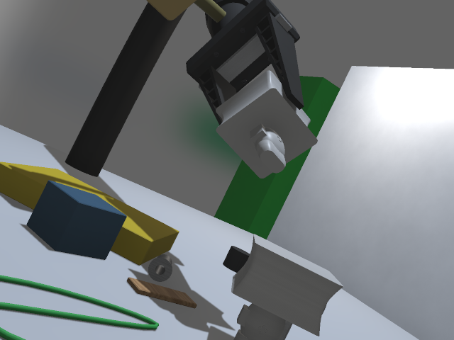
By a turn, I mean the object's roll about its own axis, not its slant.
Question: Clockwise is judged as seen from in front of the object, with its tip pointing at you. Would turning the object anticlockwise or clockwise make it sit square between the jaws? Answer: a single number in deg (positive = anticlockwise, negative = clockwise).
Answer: 4
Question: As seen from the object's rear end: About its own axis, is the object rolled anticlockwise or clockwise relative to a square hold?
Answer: Anticlockwise
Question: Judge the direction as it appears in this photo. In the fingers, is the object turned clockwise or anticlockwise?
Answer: Clockwise
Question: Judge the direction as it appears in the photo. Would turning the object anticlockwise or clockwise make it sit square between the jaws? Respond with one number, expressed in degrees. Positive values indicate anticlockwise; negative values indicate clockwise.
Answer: 4
